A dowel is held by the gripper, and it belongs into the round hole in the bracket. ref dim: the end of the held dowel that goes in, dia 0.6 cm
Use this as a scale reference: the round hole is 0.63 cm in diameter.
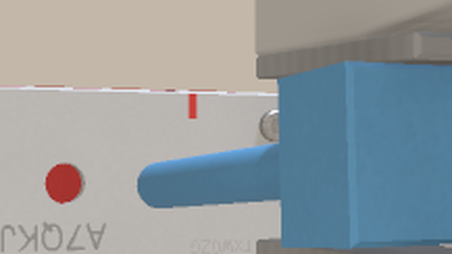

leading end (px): [159, 185]
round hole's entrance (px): [65, 183]
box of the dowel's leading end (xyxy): [137, 162, 180, 208]
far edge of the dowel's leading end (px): [180, 186]
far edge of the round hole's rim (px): [84, 184]
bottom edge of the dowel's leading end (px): [158, 208]
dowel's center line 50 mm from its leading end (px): [334, 165]
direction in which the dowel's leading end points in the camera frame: [-0.45, 0.06, 0.89]
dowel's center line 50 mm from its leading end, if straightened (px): [354, 194]
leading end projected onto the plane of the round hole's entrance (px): [69, 181]
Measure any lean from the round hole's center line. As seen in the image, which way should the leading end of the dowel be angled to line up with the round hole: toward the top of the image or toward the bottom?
top
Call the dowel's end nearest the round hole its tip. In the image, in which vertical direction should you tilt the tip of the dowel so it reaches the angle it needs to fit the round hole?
Up
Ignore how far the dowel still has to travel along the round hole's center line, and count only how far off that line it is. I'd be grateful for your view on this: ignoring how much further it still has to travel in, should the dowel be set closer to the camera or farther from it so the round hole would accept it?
closer
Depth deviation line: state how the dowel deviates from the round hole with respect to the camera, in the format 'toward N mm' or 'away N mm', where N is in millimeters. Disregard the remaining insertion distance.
away 0.7 mm
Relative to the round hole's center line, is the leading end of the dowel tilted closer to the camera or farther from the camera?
farther
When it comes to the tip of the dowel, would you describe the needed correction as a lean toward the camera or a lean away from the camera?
Toward
